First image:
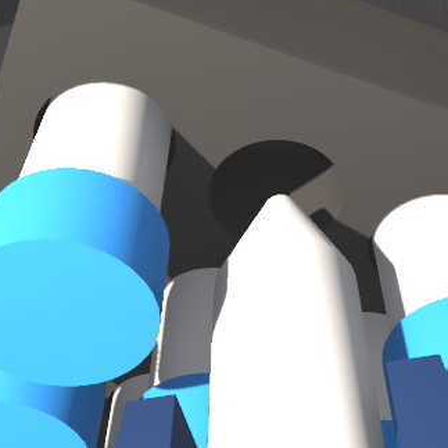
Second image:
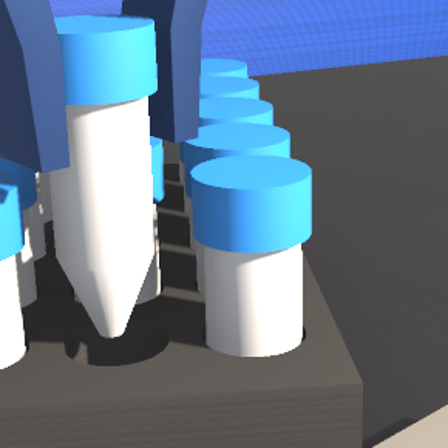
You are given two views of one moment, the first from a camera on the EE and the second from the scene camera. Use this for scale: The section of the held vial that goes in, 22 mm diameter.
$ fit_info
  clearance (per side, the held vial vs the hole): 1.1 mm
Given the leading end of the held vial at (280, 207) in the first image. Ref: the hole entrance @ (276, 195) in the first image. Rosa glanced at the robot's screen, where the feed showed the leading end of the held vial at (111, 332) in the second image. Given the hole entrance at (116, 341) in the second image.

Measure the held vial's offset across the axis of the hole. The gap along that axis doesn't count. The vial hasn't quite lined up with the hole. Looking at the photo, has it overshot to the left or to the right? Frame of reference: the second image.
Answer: It has overshot to the left.

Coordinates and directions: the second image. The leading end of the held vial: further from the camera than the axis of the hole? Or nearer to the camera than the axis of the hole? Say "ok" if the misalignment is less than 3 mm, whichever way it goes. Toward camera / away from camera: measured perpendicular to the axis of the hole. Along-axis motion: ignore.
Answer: ok

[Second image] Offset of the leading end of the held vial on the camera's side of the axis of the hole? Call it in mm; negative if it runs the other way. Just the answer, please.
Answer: 0

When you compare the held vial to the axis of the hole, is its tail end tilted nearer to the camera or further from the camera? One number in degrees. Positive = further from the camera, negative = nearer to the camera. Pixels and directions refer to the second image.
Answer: 0
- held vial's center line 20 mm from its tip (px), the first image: (285, 291)
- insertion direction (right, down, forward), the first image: [0.00, -0.50, 0.86]
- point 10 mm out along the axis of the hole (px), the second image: (113, 301)
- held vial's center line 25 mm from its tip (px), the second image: (104, 228)
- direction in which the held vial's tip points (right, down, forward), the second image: [0.03, 0.95, 0.32]
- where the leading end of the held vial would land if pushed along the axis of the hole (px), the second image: (112, 341)
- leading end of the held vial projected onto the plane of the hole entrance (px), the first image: (280, 198)
